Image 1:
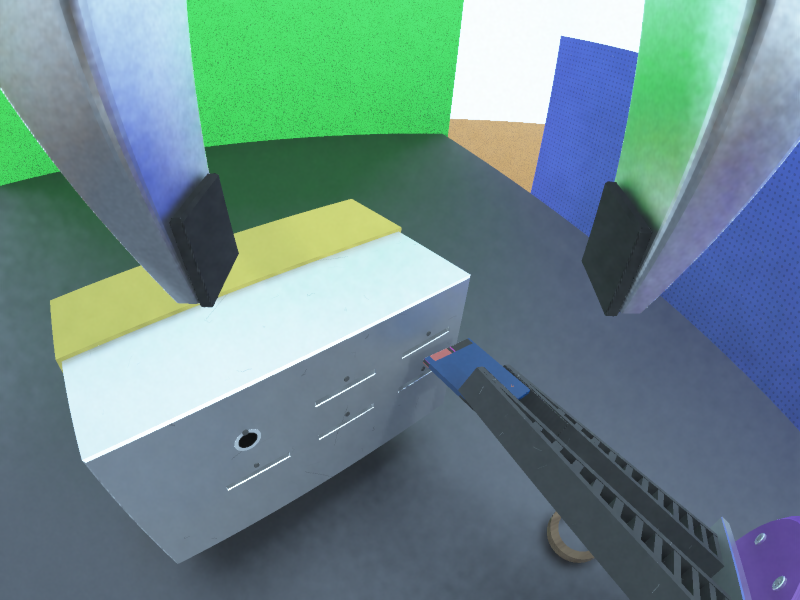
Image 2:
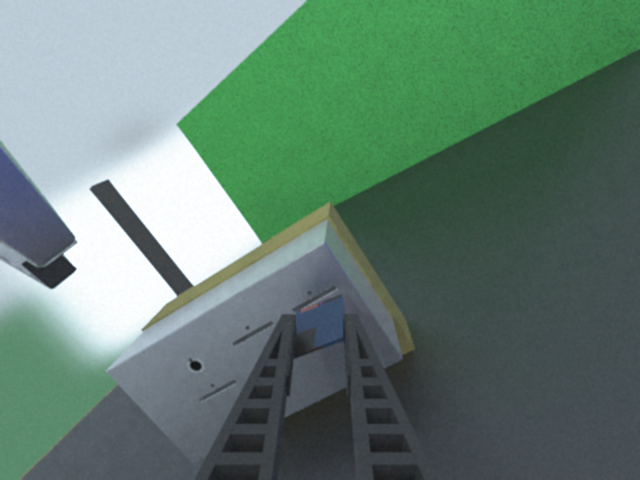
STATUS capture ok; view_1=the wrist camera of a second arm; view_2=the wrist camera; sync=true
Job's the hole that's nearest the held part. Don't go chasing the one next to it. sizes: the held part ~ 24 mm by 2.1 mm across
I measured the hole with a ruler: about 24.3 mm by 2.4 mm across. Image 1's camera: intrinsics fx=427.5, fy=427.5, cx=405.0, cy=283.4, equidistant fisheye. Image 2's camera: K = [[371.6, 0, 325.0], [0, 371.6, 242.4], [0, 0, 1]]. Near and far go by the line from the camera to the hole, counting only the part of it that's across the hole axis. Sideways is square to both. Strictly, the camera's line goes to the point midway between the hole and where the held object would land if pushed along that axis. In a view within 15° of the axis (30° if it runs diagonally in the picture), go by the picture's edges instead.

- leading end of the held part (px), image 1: x=446, y=349
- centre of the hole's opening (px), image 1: x=426, y=341
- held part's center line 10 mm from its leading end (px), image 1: x=465, y=366
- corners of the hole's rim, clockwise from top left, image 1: x=402, y=353, x=449, y=326, x=448, y=331, x=402, y=358
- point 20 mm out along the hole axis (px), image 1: x=466, y=372
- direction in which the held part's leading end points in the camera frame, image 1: [-0.63, -0.53, 0.57]
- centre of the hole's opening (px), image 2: x=314, y=299
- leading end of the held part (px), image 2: x=320, y=304
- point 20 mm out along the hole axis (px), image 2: x=310, y=320
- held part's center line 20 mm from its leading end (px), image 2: x=317, y=330
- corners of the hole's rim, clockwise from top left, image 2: x=291, y=309, x=334, y=285, x=337, y=289, x=294, y=313
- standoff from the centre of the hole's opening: 7.0 mm
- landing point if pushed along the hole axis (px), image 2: x=321, y=297
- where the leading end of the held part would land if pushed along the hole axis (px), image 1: x=433, y=339

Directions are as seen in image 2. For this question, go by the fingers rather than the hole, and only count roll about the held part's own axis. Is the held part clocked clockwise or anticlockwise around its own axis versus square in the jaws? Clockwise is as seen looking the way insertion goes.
anticlockwise

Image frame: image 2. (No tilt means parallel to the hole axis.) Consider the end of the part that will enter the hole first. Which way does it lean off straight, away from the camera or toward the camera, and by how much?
Toward the camera, 4.4°

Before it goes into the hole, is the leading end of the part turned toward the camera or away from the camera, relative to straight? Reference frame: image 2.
toward

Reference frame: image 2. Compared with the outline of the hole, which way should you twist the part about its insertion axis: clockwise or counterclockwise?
Twist it counterclockwise.

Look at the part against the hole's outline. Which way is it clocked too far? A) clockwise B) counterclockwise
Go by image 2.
A

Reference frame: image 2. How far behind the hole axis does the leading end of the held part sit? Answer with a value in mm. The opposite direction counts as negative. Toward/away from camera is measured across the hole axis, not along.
-1.7

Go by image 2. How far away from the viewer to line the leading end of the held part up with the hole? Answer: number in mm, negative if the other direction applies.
1.7

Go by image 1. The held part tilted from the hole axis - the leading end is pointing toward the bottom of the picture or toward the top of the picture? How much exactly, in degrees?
4.3° up

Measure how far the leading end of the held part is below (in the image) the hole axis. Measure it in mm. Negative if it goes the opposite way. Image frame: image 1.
-2.2

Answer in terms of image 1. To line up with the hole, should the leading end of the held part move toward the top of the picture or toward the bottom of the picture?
down
